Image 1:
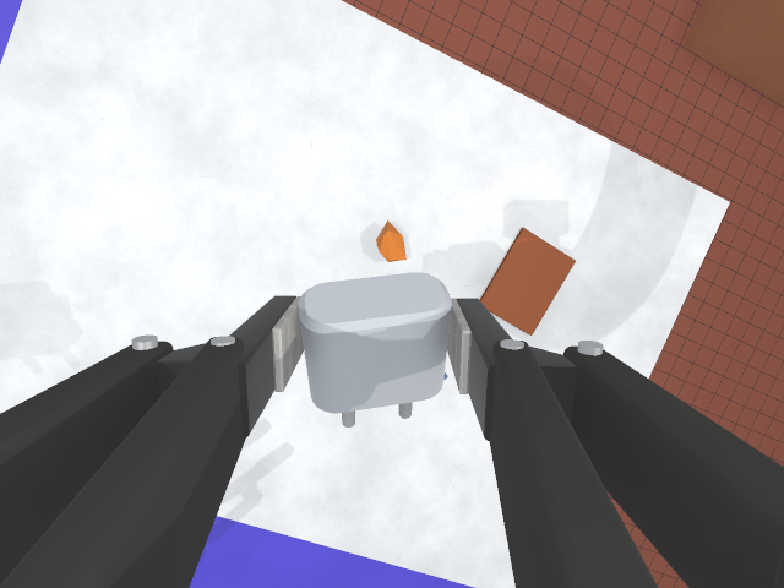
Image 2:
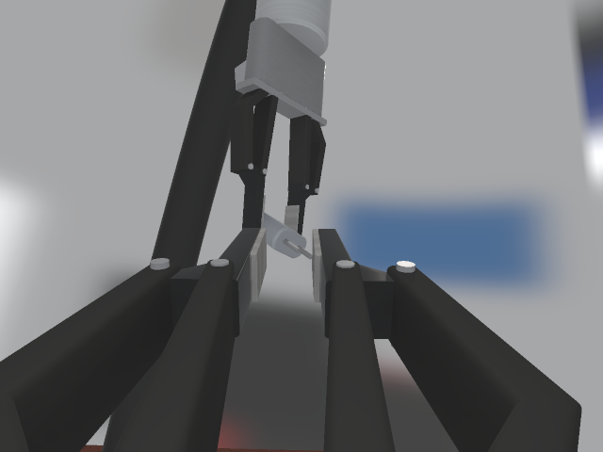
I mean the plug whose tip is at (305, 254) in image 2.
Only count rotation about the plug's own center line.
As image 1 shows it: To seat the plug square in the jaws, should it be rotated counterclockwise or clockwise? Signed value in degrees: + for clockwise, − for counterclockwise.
12
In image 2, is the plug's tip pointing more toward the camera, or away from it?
Toward
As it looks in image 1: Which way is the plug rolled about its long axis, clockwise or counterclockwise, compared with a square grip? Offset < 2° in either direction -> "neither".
Counterclockwise
